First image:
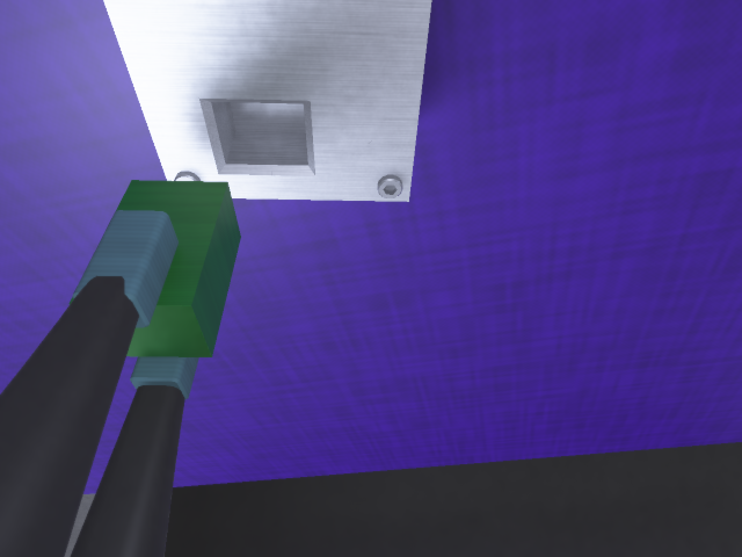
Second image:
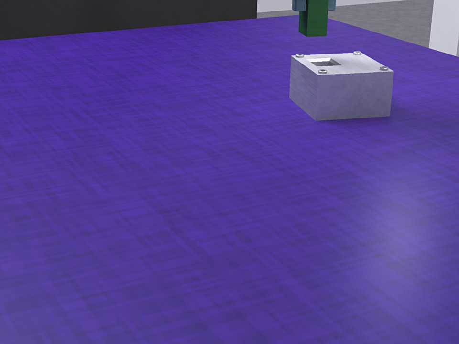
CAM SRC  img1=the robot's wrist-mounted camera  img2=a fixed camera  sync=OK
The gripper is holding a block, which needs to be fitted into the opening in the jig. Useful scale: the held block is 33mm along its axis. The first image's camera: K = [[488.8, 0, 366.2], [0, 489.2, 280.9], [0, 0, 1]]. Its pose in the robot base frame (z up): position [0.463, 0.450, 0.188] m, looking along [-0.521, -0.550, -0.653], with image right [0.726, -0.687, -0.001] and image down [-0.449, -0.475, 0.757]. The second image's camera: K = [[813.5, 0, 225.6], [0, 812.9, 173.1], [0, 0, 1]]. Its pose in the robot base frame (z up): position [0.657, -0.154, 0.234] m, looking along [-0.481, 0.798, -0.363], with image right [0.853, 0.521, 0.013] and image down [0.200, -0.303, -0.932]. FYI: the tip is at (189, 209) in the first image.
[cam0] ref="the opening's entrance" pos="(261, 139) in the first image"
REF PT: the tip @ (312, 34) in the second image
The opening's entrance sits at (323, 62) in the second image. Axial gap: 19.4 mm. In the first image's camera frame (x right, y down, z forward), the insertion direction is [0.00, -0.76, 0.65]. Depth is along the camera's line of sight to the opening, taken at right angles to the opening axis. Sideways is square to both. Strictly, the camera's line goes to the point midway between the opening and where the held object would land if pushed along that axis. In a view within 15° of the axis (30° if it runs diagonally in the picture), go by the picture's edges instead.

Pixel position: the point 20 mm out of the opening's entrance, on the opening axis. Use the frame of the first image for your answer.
(248, 192)

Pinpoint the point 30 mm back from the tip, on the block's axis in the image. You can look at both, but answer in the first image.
(150, 318)

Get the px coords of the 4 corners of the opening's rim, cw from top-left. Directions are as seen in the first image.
(209, 106), (302, 108), (307, 170), (224, 168)

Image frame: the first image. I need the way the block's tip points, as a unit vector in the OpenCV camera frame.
[0.00, -0.76, 0.65]

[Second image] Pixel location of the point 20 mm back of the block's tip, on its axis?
(313, 8)

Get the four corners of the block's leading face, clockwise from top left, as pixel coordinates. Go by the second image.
(298, 31), (317, 31), (326, 36), (306, 37)

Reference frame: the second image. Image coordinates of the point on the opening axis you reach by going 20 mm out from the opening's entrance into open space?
(325, 36)

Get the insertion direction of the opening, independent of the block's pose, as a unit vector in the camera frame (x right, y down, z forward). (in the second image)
[-0.01, 0.93, 0.36]

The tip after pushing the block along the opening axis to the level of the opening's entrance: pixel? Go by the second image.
(311, 58)

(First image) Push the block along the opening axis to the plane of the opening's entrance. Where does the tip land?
(208, 158)

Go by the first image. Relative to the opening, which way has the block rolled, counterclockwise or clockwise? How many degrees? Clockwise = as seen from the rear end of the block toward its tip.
0 deg

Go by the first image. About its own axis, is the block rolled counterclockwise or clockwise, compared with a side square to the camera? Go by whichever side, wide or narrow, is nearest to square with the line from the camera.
Counterclockwise

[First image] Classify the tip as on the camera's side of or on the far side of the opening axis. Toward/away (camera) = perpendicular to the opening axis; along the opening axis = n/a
Far side

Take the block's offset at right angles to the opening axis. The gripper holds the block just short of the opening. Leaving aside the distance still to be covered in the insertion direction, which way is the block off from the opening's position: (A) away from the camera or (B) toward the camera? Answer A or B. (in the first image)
A

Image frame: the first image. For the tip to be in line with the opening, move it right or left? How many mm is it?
Right, 10.6 mm

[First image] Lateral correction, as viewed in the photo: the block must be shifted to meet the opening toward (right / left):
Right

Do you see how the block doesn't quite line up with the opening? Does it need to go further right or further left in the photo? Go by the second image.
It needs to go further right.

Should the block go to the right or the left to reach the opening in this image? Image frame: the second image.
The right
